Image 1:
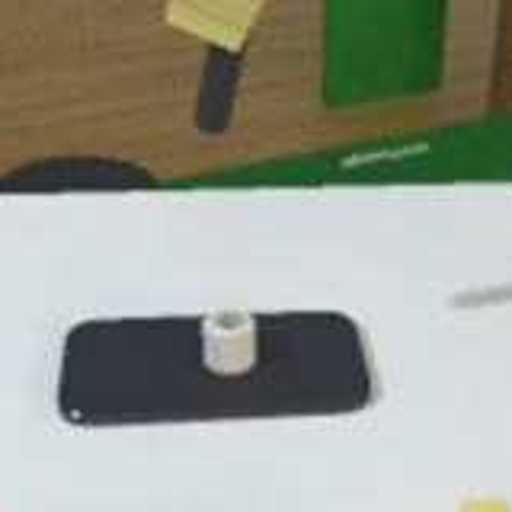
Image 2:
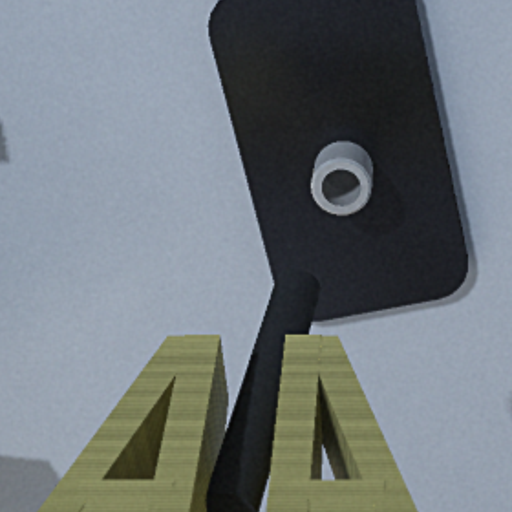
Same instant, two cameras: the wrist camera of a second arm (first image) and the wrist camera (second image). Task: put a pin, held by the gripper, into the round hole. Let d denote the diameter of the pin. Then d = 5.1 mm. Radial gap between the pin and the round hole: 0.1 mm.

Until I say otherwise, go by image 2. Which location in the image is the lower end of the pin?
[297, 286]
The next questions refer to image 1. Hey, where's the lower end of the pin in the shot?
[210, 124]
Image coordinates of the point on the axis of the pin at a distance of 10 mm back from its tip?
[224, 60]
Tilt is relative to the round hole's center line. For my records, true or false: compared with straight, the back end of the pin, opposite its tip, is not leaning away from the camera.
True
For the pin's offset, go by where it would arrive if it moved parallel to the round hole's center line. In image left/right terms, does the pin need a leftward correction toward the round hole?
No
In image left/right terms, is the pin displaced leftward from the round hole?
Yes
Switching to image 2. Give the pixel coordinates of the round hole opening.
[341, 187]
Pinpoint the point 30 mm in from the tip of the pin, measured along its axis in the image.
[235, 493]
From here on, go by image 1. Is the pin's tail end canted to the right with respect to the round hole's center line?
Yes
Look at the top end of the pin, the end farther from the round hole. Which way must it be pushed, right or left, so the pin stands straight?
Left
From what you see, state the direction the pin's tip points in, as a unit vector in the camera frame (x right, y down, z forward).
[-0.27, 0.70, 0.67]
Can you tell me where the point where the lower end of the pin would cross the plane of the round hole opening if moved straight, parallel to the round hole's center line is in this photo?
[218, 330]
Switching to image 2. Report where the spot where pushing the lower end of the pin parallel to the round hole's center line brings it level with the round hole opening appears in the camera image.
[317, 179]
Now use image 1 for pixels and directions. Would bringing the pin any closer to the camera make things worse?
Yes
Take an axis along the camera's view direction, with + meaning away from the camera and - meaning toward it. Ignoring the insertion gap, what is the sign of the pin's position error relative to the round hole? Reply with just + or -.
-
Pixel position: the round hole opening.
[228, 320]
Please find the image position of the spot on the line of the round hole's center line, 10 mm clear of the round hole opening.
[227, 265]
